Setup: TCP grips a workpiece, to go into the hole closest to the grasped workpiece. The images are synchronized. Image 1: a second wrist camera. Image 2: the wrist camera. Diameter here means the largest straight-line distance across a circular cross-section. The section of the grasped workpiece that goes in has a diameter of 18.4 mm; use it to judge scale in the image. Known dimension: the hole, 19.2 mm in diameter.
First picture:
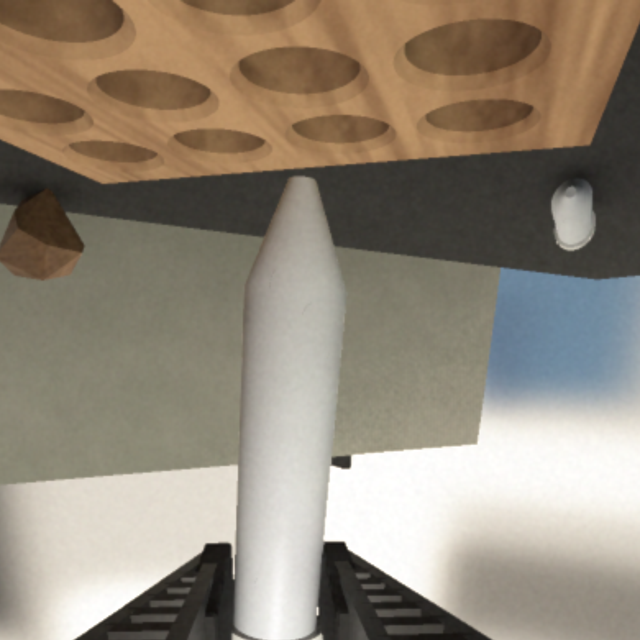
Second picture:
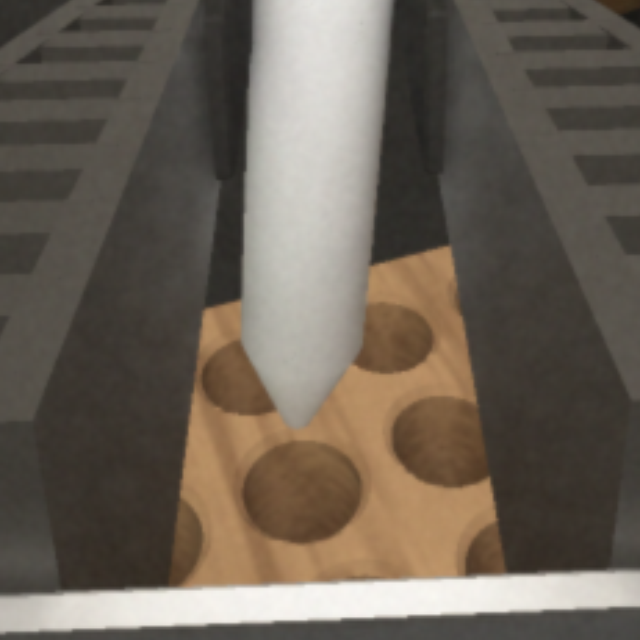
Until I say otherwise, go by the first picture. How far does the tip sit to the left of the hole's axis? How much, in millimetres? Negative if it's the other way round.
-0.8
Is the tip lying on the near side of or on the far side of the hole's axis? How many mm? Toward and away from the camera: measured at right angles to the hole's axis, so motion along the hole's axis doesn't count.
far side, 0.4 mm
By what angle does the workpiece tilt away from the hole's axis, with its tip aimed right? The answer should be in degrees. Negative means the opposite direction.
3
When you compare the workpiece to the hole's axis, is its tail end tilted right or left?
left
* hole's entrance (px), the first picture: (299,80)
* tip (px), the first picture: (302,180)
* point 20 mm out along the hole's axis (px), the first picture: (296,225)
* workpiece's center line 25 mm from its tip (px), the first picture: (292,340)
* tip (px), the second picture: (297,417)
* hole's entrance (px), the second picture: (302,481)
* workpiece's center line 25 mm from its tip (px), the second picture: (305,287)
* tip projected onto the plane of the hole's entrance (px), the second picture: (297,479)
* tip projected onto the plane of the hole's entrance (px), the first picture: (304,82)
